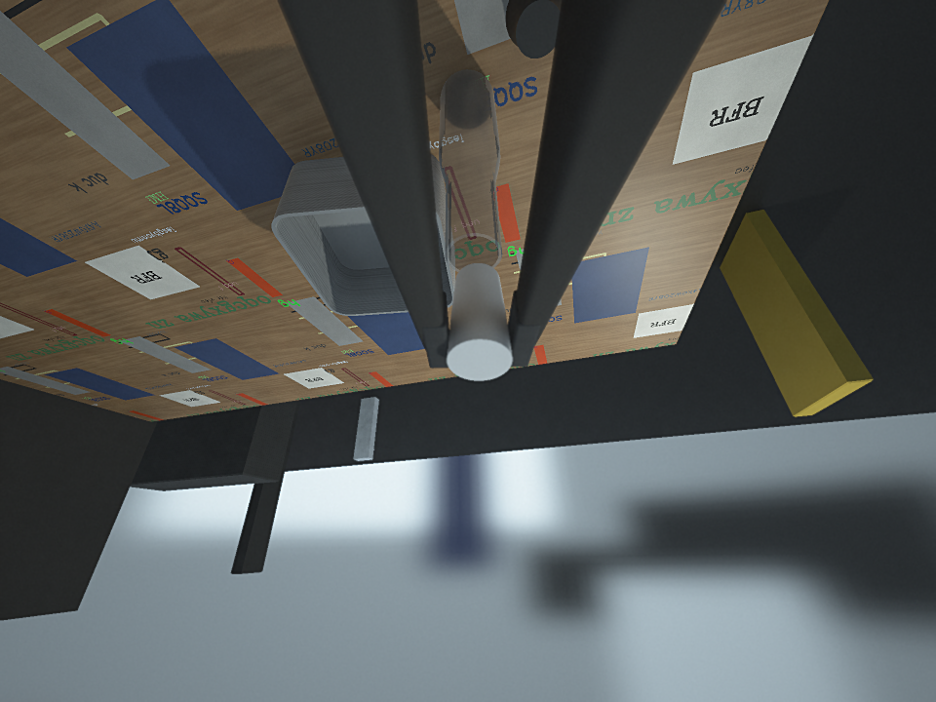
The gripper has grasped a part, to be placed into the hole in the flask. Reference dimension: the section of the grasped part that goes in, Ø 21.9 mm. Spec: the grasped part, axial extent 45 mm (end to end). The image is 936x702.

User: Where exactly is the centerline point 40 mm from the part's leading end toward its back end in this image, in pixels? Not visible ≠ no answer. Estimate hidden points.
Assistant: (479, 350)
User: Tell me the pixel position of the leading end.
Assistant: (477, 281)
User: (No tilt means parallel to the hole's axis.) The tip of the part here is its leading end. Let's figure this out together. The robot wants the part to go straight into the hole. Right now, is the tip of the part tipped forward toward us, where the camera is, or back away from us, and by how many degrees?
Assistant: Back away from us, 12 degrees.
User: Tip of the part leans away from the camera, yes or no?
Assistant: Yes
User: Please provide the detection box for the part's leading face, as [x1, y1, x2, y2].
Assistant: [455, 263, 499, 298]
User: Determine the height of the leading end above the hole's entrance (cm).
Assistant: 1.24 cm
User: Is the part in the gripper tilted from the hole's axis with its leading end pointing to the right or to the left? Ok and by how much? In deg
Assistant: right, 1°
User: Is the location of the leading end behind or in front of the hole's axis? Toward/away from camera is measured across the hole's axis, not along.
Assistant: behind
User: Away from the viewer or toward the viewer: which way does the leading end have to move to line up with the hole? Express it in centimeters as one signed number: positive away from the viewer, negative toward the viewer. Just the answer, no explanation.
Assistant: -0.33
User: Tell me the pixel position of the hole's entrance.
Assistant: (473, 255)
